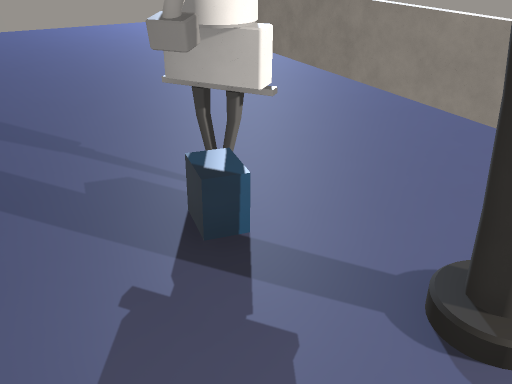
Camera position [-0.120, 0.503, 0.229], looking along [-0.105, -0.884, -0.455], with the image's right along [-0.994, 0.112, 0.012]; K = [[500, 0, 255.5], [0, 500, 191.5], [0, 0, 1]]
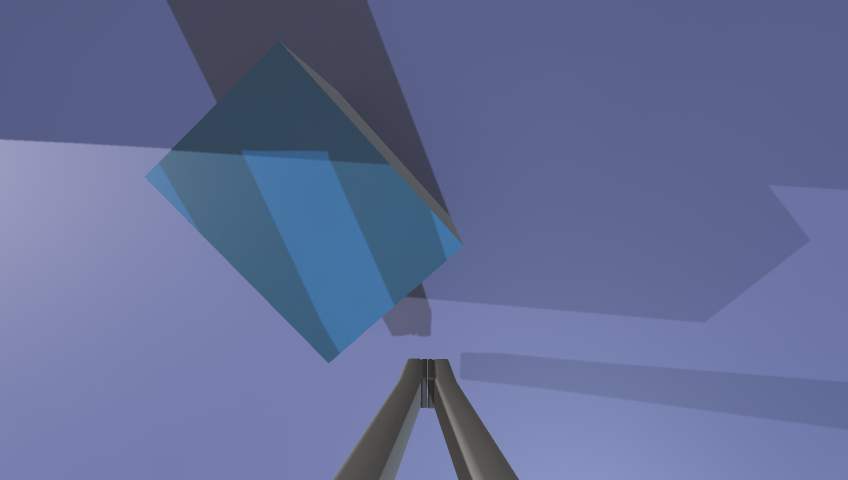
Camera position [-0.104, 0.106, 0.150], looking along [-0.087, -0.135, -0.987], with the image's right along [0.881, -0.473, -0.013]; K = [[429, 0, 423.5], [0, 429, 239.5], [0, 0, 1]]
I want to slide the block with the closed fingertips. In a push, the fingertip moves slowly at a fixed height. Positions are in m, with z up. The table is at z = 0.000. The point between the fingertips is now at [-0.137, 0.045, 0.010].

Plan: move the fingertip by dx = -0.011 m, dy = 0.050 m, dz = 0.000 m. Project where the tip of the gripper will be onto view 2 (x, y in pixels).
[326, 263]

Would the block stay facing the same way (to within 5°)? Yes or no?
No
